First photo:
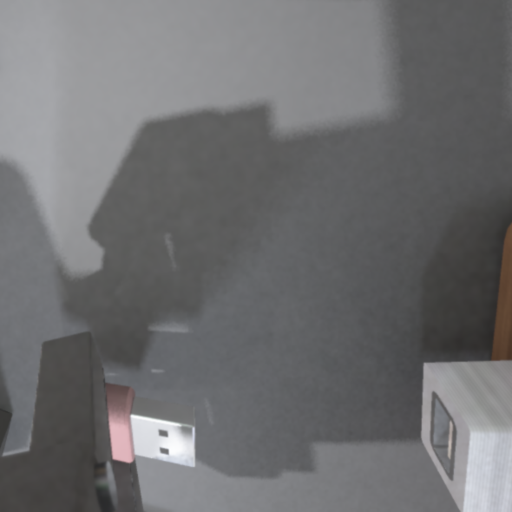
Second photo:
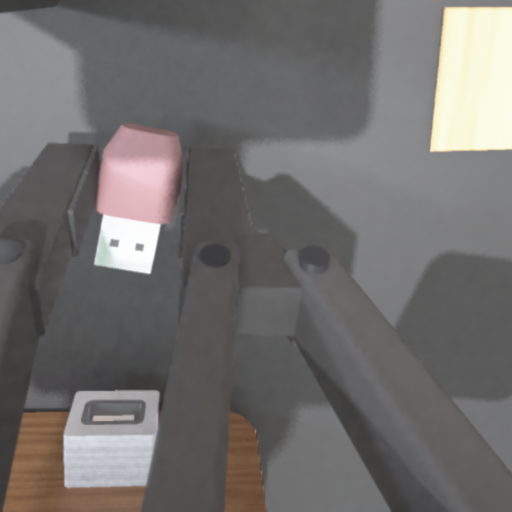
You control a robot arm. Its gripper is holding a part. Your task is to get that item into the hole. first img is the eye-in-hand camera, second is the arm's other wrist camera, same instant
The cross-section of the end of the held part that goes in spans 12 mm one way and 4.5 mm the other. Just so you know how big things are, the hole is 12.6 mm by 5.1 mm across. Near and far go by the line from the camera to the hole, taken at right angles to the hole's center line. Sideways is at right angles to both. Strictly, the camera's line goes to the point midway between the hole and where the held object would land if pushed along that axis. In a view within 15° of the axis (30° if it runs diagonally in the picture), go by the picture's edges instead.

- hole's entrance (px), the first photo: [442, 435]
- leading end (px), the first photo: [194, 437]
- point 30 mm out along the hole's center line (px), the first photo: [255, 432]
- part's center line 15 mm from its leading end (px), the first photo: [119, 422]
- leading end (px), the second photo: [123, 265]
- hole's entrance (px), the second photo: [114, 412]
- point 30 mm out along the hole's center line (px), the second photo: [116, 303]
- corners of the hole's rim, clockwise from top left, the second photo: [89, 403], [141, 403], [139, 420], [85, 421]
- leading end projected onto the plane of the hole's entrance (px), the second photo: [120, 420]
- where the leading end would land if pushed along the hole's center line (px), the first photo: [452, 442]
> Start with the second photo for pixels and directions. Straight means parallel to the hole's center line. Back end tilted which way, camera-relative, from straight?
Away from the camera.
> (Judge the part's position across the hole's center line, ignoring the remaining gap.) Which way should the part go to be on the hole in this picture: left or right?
left
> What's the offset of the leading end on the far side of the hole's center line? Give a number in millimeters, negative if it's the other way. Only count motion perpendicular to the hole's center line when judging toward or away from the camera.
-2.8
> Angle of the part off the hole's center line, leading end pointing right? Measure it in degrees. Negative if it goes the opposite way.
-9.1
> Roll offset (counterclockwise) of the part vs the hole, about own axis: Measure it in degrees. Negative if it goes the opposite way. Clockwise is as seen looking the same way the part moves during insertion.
-0.5
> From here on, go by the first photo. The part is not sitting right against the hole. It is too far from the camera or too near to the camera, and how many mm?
Too near to the camera, by 3.0 mm.
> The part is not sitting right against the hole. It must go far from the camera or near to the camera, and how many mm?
Far from the camera, by 3.0 mm.
